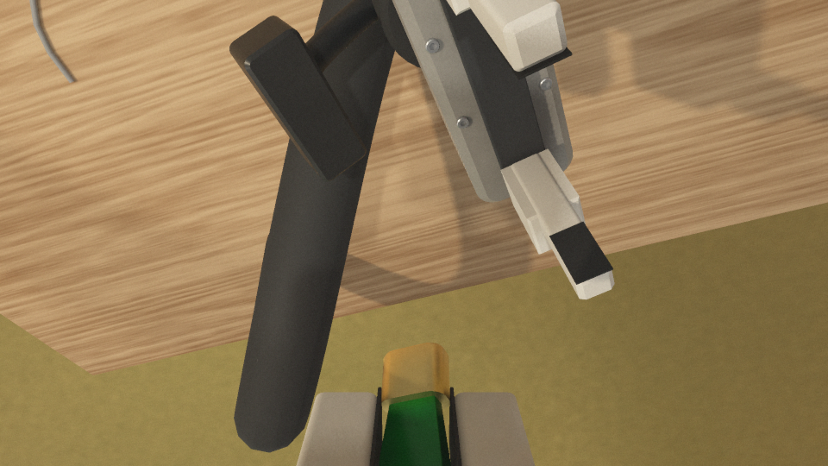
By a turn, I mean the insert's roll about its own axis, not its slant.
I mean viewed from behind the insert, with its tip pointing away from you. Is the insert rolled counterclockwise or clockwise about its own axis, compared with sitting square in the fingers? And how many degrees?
Counterclockwise, 24°
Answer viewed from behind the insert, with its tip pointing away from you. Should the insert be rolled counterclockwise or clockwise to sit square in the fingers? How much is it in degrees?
Clockwise, 24°
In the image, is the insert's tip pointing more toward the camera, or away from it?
Away
